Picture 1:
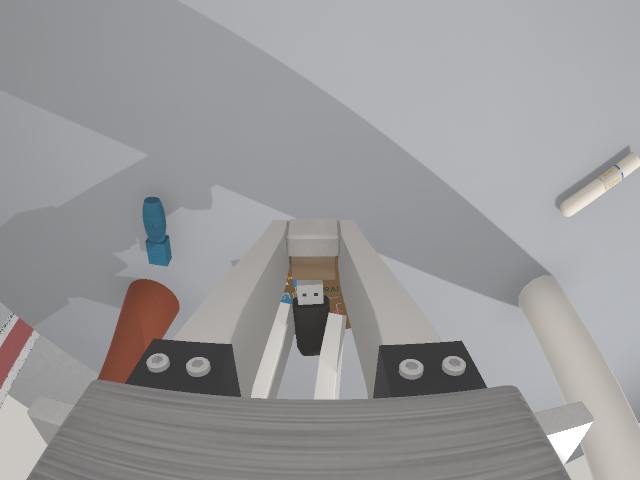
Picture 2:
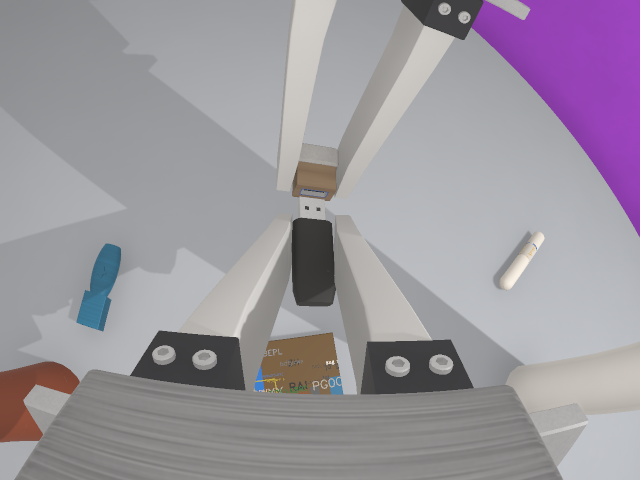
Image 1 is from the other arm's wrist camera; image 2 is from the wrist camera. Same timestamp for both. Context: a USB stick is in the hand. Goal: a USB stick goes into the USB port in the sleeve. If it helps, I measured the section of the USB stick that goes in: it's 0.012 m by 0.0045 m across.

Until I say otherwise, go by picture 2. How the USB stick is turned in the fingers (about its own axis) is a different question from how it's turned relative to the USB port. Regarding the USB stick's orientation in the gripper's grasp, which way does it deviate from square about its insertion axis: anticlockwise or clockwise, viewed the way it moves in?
Clockwise
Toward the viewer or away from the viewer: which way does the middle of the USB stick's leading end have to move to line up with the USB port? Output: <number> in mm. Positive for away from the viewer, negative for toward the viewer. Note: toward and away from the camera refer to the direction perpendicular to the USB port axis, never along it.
2.2
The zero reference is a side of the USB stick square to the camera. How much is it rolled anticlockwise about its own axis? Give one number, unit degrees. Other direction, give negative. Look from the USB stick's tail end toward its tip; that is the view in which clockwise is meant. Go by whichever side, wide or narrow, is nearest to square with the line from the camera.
-18
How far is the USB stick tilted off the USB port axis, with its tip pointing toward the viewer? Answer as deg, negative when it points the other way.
-1
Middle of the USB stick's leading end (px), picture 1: (309, 282)
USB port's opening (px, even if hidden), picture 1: (313, 271)
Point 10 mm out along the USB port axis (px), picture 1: (313, 287)
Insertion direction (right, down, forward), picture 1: [0.00, -0.82, -0.57]
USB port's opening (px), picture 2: (313, 193)
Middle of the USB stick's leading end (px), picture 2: (310, 200)
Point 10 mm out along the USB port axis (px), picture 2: (313, 212)
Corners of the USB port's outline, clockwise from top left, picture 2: (302, 189), (327, 192), (325, 197), (300, 194)
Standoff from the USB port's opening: 4.9 mm
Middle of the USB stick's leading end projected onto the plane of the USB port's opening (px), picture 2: (310, 190)
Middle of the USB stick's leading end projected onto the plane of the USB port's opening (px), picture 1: (309, 274)
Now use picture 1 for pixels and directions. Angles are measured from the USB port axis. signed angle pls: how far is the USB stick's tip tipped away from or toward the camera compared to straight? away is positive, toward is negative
+2°
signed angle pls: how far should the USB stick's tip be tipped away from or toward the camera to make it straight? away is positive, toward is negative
-2°
